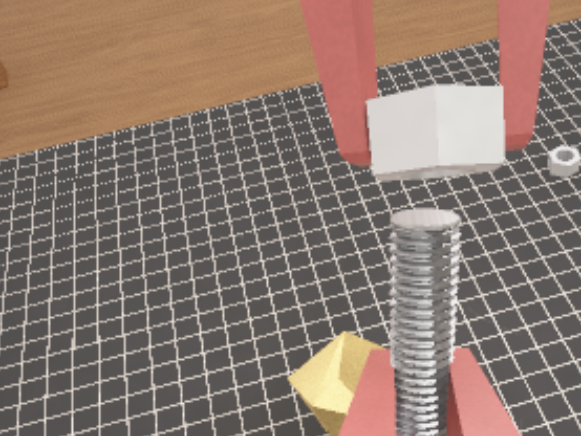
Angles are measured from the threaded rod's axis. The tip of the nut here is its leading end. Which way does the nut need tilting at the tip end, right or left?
Left
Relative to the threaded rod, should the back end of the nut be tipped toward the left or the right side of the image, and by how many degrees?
Toward the right side, 5 degrees
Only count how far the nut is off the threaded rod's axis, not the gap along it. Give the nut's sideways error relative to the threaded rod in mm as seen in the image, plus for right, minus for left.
+1.7 mm
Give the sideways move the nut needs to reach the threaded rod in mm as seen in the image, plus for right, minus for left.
-1.7 mm
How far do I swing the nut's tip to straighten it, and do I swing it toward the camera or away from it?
14°, away from the camera
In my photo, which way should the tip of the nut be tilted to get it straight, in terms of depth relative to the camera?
Away from the camera
